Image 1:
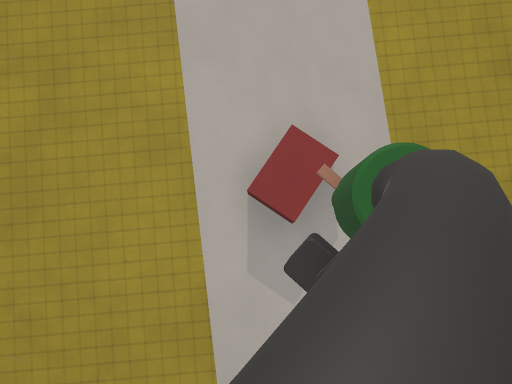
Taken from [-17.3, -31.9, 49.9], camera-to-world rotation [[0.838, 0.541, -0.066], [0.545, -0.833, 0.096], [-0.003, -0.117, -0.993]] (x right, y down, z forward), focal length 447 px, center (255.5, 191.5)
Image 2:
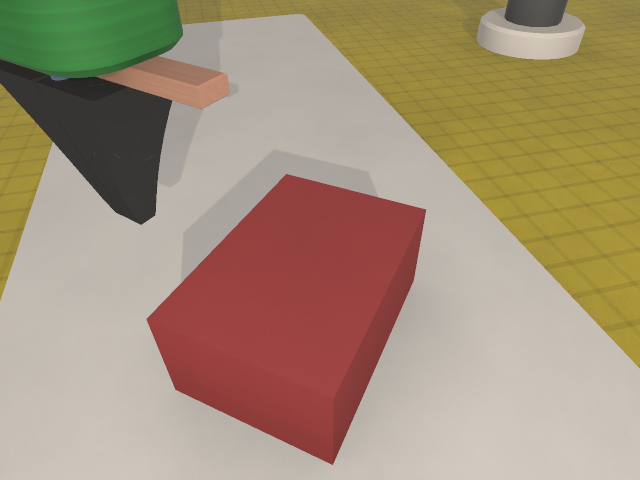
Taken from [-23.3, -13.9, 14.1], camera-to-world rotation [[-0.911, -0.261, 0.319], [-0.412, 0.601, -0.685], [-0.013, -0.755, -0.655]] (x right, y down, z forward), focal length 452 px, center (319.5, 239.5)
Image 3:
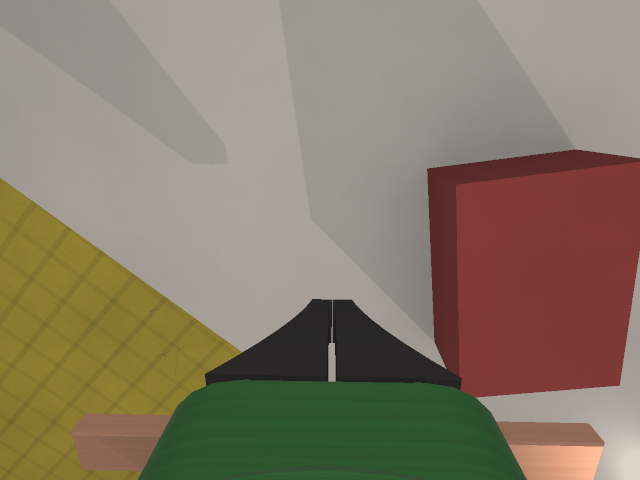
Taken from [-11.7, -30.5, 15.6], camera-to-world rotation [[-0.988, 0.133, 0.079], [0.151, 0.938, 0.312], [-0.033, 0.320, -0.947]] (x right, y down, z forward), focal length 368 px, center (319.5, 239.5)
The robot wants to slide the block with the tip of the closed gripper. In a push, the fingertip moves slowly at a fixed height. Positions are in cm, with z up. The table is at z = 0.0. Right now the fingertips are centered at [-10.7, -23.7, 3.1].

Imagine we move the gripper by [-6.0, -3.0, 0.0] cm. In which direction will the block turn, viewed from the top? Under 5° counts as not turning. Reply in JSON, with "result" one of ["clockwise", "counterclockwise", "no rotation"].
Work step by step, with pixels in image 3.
The push goes from [332, 306] to [493, 208].
In image 3, it goes mostly right.
The center of mass is at [518, 271]. Projected to the push's height, it's at [535, 285].
The push's line passes above the center of mass.
Pushing right, above the center of mass, turns it clockwise.
Answer: {"result": "clockwise"}

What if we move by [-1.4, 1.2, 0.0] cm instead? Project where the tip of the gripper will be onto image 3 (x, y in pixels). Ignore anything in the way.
[373, 328]

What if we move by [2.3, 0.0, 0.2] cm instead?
[271, 317]
